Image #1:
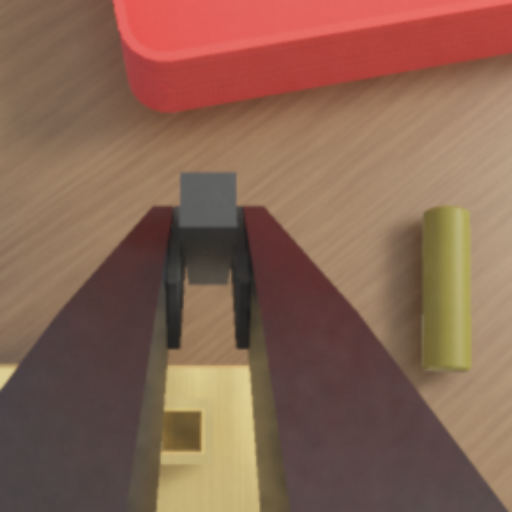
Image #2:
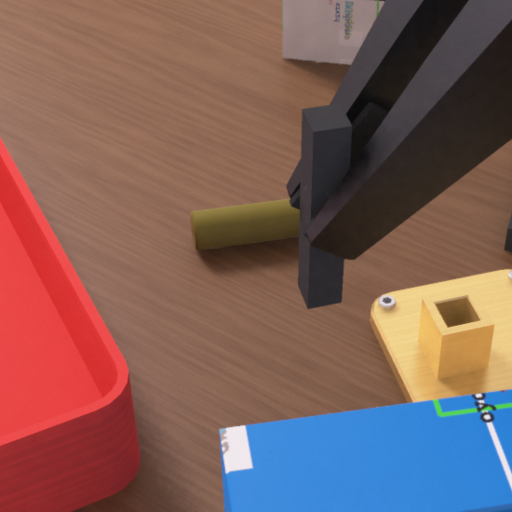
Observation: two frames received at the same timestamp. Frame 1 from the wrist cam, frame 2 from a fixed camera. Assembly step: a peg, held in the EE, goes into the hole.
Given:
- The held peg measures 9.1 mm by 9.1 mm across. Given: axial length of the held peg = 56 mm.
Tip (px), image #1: [208, 265]
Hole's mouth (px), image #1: [181, 431]
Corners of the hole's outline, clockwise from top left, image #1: [161, 410], [201, 410], [201, 452], [160, 452]
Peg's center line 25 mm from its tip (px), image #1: [208, 241]
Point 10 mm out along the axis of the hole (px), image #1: [181, 431]
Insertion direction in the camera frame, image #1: [-0.03, 0.23, 0.97]
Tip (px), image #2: [319, 293]
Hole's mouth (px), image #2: [458, 311]
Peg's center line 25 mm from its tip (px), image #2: [322, 221]
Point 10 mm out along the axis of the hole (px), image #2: [461, 283]
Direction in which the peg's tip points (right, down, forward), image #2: [-0.05, 0.75, 0.66]
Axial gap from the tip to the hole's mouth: 10.7 mm
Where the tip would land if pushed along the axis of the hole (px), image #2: [319, 323]
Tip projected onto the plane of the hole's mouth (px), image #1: [207, 273]

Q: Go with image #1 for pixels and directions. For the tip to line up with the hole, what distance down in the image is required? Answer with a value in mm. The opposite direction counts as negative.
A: +37.5

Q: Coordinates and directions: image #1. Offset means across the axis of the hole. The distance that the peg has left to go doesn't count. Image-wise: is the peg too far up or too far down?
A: Too far up

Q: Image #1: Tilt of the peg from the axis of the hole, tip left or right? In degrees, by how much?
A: 1 degree right

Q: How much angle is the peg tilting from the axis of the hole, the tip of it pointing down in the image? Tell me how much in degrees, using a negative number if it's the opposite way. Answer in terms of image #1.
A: -1

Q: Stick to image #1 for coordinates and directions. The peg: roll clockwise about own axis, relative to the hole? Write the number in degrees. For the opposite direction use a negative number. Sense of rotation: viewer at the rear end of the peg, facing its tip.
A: 0

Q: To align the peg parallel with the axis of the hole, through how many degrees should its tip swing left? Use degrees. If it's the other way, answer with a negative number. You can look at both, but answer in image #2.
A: -1

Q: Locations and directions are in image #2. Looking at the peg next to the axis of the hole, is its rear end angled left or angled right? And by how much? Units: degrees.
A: 1 degree right
